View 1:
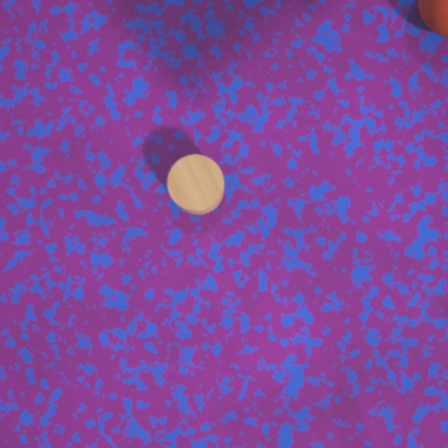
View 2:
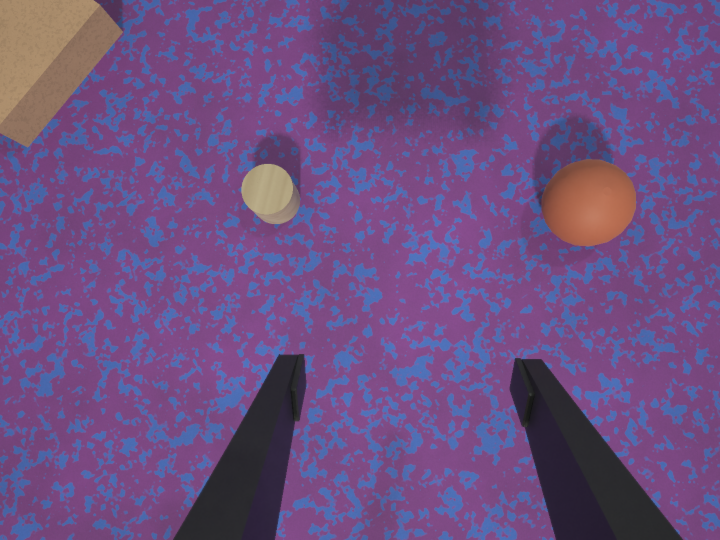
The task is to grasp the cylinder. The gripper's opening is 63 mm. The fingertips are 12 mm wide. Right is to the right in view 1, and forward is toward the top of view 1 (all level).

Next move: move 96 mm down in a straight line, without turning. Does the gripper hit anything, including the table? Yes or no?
No
